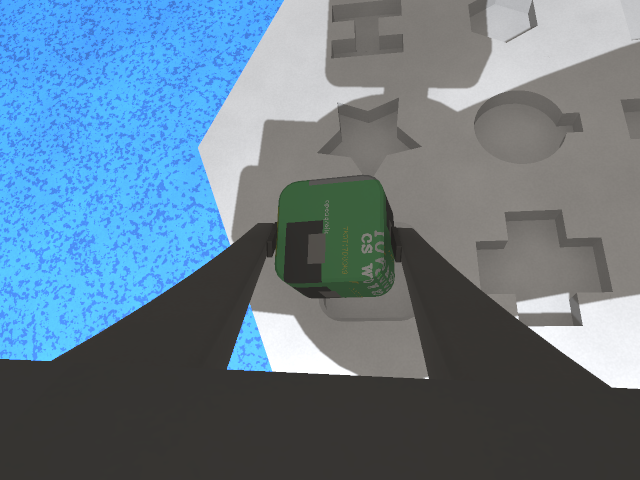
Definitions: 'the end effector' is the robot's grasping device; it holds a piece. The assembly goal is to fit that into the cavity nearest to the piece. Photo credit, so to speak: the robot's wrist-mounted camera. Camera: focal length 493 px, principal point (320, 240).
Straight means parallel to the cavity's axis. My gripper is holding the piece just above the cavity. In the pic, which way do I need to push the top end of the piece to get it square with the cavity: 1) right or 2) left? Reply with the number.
1
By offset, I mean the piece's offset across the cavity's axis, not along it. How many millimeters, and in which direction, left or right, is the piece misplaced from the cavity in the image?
7 mm, left
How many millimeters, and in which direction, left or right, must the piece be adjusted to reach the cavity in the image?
7 mm, right
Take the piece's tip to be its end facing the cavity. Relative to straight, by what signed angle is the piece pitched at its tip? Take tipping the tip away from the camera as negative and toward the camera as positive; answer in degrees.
-2.2°
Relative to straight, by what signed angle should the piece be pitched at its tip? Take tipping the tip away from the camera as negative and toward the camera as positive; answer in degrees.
+2.2°
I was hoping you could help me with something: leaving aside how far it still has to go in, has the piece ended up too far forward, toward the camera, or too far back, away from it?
back
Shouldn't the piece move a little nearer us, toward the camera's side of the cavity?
Yes
